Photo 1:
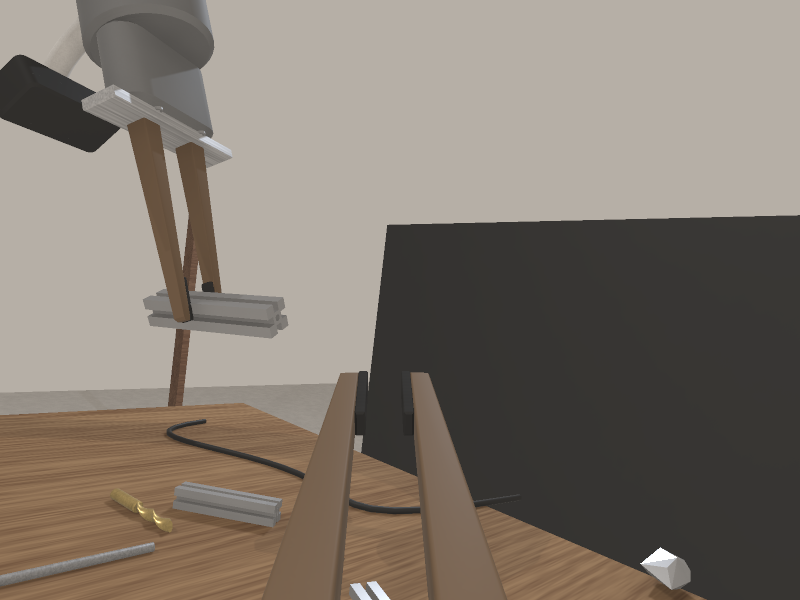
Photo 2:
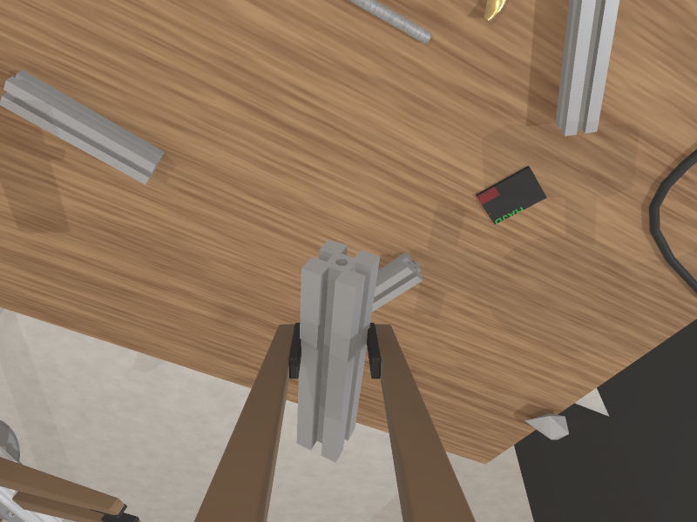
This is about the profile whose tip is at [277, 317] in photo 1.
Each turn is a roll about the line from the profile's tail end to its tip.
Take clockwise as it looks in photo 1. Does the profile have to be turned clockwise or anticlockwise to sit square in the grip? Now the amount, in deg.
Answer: Clockwise, 27°
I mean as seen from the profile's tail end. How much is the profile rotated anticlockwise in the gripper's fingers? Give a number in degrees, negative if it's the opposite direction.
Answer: -27
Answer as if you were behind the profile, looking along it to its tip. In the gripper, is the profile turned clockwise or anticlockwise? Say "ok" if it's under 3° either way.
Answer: Clockwise
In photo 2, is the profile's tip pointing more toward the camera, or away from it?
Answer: Away
